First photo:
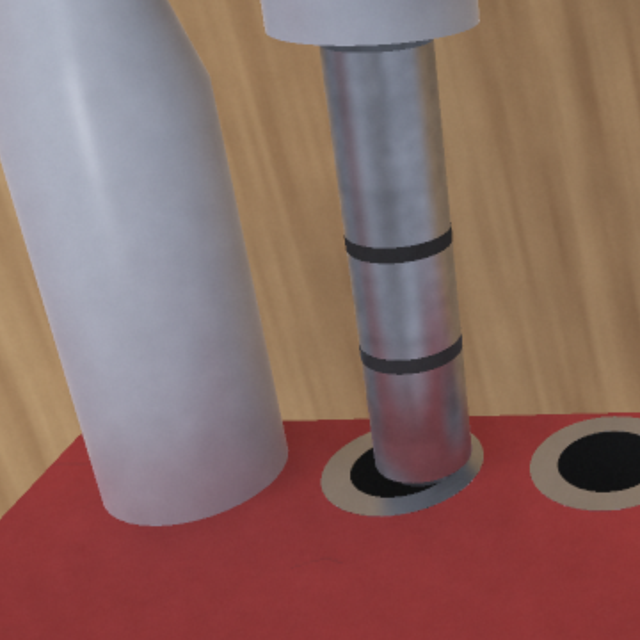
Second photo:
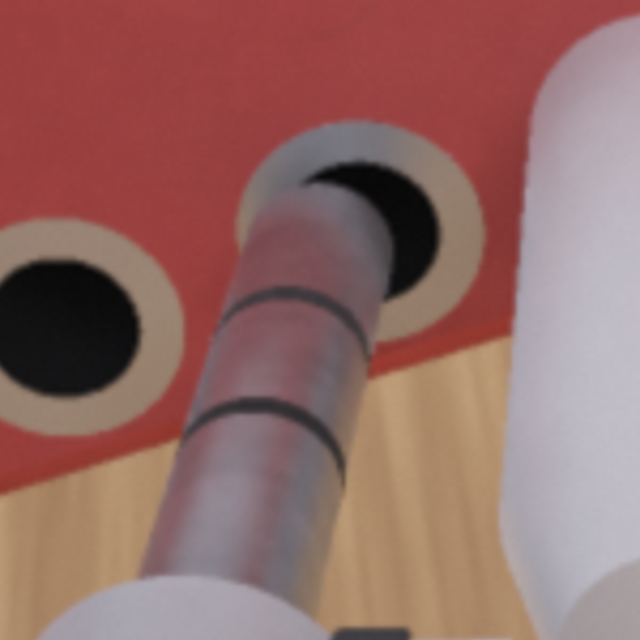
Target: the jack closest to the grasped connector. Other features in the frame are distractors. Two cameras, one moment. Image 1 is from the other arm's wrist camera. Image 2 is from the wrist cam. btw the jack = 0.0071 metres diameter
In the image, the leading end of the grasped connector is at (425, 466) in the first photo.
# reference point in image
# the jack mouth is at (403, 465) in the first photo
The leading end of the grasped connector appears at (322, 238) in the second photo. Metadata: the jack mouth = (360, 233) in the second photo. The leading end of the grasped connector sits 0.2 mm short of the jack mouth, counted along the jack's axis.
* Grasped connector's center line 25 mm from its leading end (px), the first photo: (384, 109)
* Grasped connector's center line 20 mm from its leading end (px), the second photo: (244, 530)
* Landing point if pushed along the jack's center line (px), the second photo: (322, 235)
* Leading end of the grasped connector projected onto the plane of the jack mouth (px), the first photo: (425, 469)
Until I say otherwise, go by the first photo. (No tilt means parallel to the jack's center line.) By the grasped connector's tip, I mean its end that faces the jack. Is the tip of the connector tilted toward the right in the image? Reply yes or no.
no
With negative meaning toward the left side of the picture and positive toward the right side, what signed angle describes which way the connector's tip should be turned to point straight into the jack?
+2°
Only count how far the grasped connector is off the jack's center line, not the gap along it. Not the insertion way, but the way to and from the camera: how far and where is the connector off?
0.9 mm too close to the camera
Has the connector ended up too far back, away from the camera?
No
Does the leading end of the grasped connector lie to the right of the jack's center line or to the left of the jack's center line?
Right
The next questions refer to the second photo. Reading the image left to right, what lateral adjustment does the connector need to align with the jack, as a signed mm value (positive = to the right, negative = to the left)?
+1.6 mm
